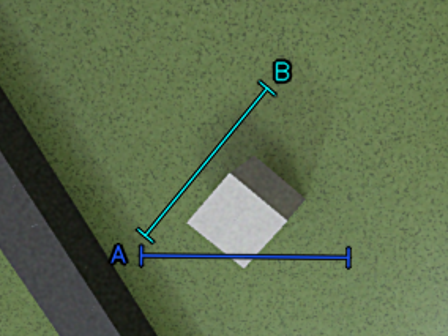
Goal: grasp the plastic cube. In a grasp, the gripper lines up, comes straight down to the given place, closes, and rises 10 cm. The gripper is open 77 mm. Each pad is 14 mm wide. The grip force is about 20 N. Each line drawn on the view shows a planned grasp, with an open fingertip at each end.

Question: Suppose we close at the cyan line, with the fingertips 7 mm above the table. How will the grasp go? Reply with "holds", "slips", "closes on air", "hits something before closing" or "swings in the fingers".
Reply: closes on air
